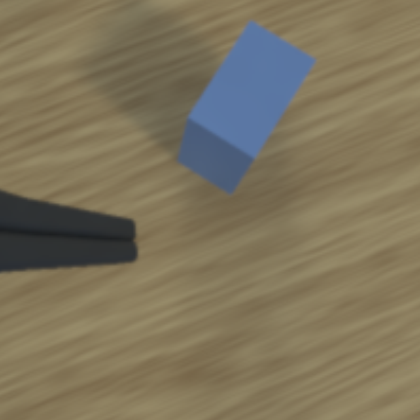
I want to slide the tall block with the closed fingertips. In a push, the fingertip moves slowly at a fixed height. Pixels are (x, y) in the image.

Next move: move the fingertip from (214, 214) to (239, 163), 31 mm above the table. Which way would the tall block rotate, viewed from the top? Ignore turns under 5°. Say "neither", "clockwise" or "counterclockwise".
counterclockwise

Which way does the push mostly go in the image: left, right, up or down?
up
